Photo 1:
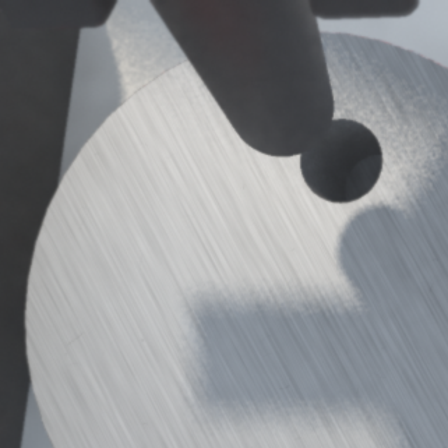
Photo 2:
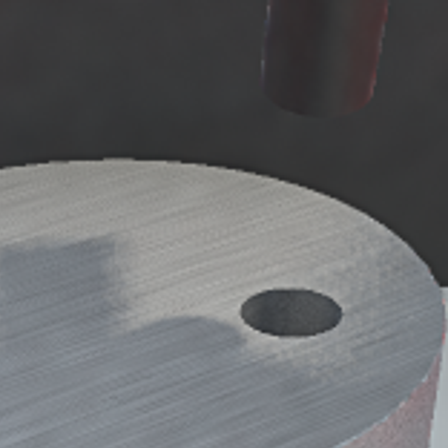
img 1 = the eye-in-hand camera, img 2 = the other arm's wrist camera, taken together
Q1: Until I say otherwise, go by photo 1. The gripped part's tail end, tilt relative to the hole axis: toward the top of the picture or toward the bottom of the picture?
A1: up

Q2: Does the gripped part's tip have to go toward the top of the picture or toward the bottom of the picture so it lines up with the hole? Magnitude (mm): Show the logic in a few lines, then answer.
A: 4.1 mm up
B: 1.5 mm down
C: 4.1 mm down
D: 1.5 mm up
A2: Tip at [281, 105], hole at [341, 161]
Gap along the axis ≈ 33.0 mm
Pushed straight in, it lands at [341, 152]
Its miss has a component of 8.2 px toward the top of the picture
Scale that way ≈ 5.53 px/mm
Offset = 8.2 / 5.53 = 1.5 mm
So: B

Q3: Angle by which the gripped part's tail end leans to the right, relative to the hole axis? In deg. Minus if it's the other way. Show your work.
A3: Tip at [281, 105]
30 mm back along its center line: [248, 27]
If it were straight, that would be at [191, 34]
The difference has a component of 54.7 px to the right
At about 8.74 px/mm, that's 54.7 / 8.74 = 6.3 mm
Its tail end leans asin(6.3 / 30) = 12° that way, so its tip points to the left
So: 12
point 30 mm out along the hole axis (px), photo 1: [287, 120]
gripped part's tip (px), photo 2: [316, 84]
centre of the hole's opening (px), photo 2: [291, 312]
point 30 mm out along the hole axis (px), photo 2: [303, 108]
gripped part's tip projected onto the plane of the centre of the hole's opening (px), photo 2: [301, 312]
